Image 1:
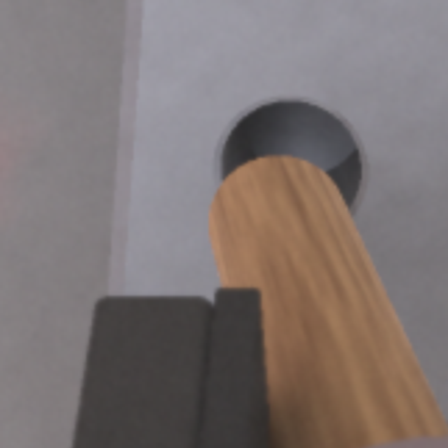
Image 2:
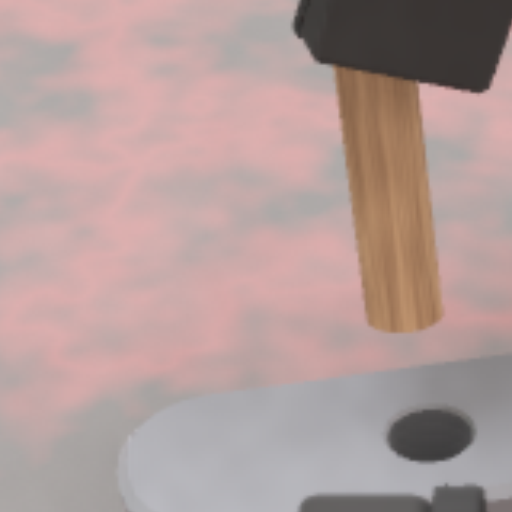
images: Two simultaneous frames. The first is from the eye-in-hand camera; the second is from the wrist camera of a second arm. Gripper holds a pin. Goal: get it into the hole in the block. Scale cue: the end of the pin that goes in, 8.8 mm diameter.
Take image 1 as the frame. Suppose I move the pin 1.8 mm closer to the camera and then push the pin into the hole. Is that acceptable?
Not yet. That move goes the wrong way. Tilt the pin's tail end 9.6 deg left, pivoting on its tip. Shift the pin 1.8 mm farther from the camera. Then guide it straight in.
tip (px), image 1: (277, 222)
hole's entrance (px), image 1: (290, 171)
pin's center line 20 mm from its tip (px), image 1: (317, 336)
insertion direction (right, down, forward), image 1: [0.02, -0.43, 0.90]
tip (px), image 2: (404, 315)
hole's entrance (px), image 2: (429, 432)
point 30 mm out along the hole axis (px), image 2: (413, 220)
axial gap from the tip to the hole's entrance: 17.5 mm
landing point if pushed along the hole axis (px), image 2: (415, 435)
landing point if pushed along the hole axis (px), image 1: (292, 147)
